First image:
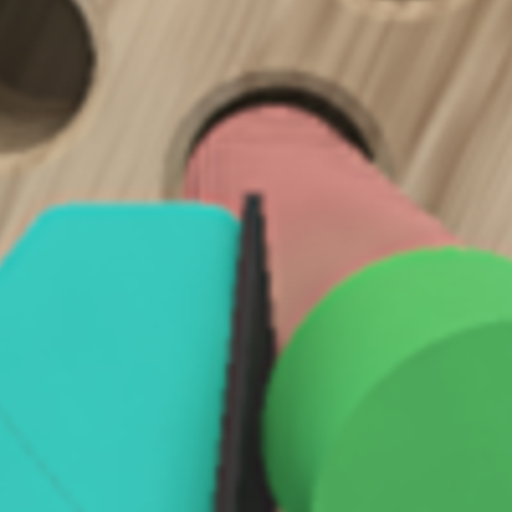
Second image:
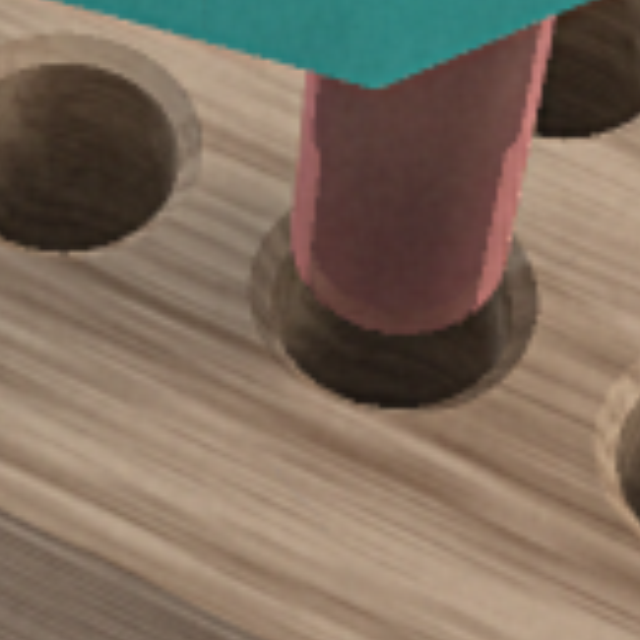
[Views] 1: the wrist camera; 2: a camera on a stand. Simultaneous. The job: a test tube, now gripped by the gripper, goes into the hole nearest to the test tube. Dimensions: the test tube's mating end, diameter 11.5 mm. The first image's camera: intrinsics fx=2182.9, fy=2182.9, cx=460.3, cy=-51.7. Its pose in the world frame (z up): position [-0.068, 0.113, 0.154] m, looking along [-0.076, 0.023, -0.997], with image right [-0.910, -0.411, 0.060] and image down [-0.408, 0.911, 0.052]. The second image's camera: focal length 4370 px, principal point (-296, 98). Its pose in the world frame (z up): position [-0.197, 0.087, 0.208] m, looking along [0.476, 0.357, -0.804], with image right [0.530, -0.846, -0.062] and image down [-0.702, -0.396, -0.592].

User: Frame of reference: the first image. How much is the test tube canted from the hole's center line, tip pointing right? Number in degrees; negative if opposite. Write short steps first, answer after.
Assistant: Tip at (270, 195)
50 mm back along its center line: (409, 380)
If it were straight, that would be at (236, 394)
The difference has a component of 172.4 px right
At about 24.27 px/mm, that's 172.4 / 24.27 = 7.1 mm
Its tail end leans asin(7.1 / 50) = 8° that way, so its tip points left
=> -8
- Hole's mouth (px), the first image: (278, 184)
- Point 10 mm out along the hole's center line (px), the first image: (274, 210)
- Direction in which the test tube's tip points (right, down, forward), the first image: [-0.20, -0.04, 0.98]
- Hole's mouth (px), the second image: (393, 294)
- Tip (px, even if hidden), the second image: (398, 244)
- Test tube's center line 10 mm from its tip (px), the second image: (411, 157)
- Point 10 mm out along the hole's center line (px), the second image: (405, 186)
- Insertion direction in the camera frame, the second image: [0.06, 0.59, 0.80]
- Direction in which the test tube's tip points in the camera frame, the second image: [0.07, 0.47, 0.88]
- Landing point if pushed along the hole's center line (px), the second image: (393, 287)
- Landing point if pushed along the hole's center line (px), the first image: (271, 184)

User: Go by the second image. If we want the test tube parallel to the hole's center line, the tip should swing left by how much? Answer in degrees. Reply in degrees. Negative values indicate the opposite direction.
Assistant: -1
